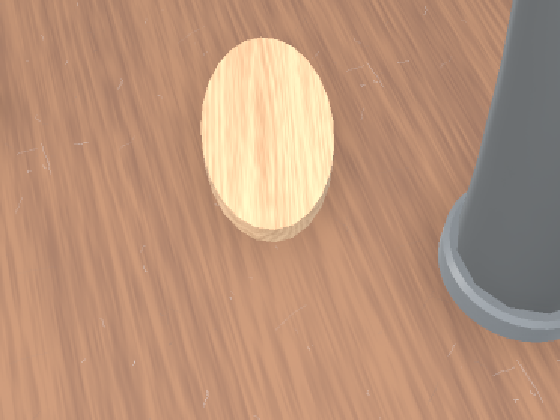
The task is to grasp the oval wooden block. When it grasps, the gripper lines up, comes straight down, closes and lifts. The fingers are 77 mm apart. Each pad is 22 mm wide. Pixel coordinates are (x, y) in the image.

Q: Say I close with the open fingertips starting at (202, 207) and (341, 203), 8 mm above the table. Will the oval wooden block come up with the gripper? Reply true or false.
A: true
